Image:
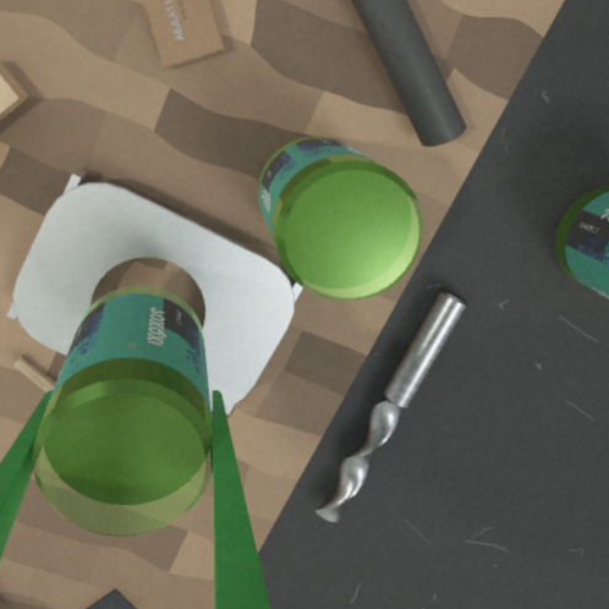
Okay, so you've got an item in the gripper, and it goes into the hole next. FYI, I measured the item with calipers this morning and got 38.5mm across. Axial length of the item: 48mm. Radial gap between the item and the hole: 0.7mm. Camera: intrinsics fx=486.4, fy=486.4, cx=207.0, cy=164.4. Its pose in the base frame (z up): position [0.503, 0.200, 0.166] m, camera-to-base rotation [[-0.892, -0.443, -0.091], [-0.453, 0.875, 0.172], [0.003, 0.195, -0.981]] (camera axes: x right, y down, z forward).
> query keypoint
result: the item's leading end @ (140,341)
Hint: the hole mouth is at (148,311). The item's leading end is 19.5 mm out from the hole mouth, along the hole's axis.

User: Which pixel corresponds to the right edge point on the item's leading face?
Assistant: (195,351)

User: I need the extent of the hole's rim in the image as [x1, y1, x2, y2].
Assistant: [90, 257, 205, 363]

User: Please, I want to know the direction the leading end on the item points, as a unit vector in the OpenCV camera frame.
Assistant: [-0.06, -0.20, 0.98]

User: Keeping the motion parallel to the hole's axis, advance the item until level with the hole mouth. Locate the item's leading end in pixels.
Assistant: (148,310)

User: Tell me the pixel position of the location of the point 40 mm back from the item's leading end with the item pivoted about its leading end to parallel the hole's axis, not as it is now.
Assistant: (117,439)

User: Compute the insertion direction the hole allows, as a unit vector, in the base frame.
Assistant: [0.00, 0.00, -1.00]

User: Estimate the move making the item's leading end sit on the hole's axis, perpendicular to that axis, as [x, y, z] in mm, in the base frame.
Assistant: [-0.2, 0.6, 0.0]

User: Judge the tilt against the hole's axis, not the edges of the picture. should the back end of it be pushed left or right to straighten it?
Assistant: left

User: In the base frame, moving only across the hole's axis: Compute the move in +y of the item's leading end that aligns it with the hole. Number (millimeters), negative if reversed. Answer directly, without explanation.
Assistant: 0.6

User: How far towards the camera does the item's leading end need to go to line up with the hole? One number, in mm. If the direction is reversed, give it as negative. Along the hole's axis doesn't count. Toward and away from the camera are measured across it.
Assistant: -0.6

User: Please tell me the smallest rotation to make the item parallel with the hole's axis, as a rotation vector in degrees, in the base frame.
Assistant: [-1, 3, 0]
